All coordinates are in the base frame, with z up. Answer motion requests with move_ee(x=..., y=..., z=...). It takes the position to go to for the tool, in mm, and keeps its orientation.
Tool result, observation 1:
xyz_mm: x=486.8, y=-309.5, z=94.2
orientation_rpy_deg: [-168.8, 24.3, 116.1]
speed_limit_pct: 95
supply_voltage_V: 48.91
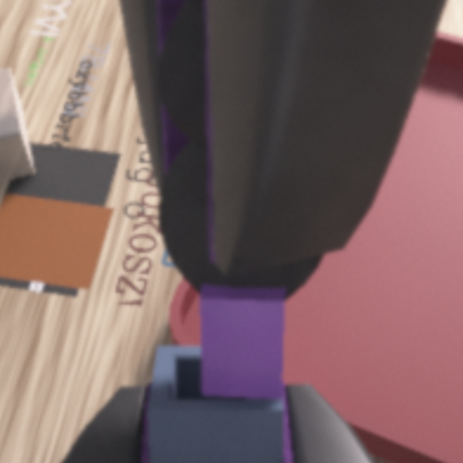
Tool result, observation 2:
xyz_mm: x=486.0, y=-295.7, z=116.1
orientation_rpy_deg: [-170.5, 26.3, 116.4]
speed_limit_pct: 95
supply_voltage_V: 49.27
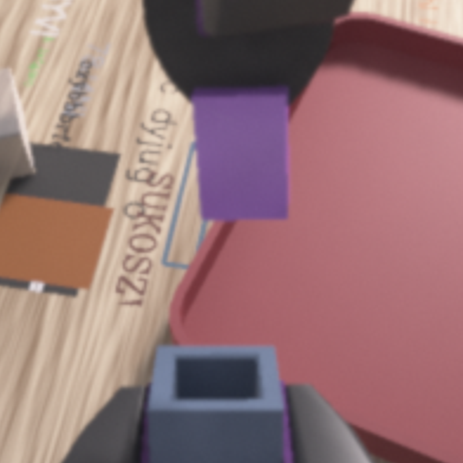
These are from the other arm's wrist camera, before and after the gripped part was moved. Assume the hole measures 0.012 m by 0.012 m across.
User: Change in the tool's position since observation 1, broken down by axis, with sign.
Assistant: x=-0.8, y=13.8, z=21.9
